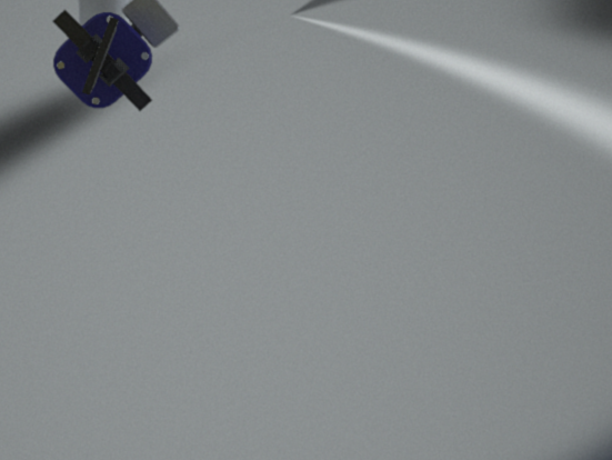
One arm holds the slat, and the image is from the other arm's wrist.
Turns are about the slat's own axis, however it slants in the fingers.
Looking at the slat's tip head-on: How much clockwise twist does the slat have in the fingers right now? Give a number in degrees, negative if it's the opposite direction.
-26.8

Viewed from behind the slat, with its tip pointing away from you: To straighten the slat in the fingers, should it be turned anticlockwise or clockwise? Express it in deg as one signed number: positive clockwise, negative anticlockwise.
-26.8
